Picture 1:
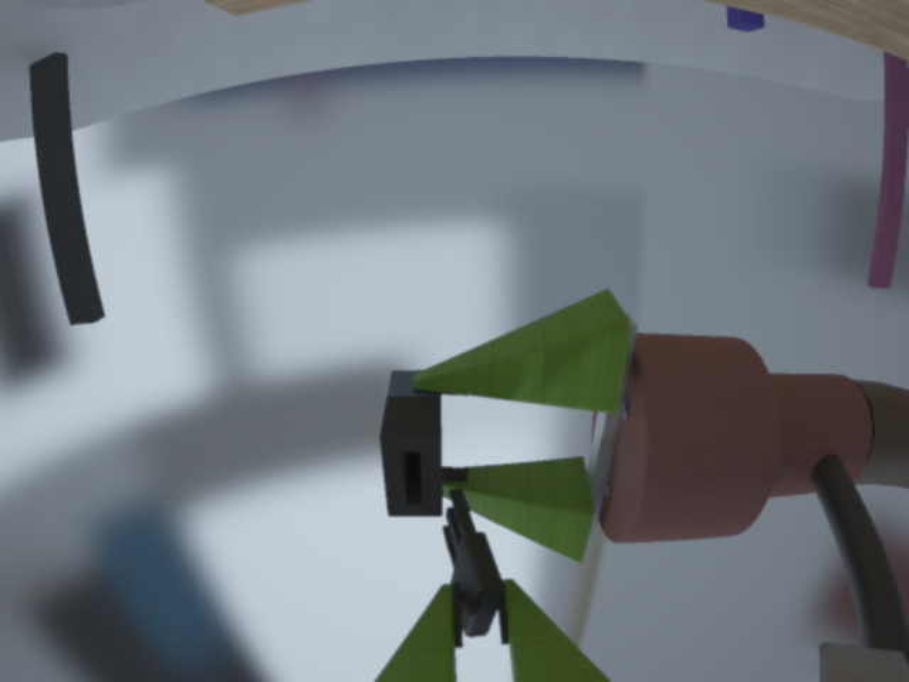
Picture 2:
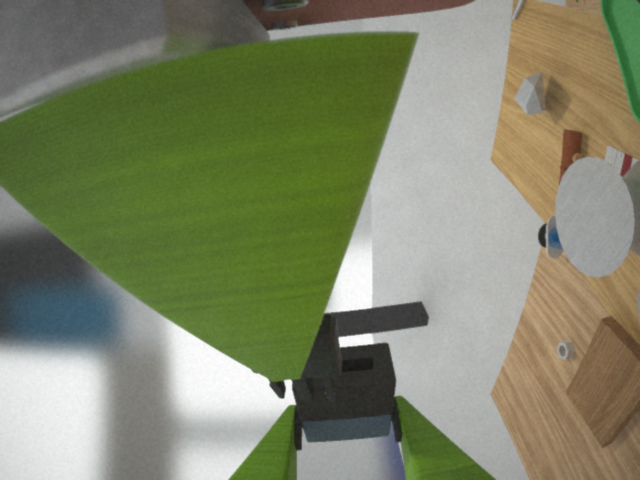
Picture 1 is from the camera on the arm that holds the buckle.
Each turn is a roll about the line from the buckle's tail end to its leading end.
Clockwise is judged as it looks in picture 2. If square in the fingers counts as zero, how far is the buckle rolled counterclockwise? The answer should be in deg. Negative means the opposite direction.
-13.0
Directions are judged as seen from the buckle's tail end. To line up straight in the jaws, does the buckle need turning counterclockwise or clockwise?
counterclockwise
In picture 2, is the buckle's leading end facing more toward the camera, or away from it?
away
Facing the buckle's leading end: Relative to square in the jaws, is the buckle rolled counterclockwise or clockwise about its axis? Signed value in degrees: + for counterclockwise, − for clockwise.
13.0
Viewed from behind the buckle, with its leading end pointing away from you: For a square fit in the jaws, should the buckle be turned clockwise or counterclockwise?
counterclockwise
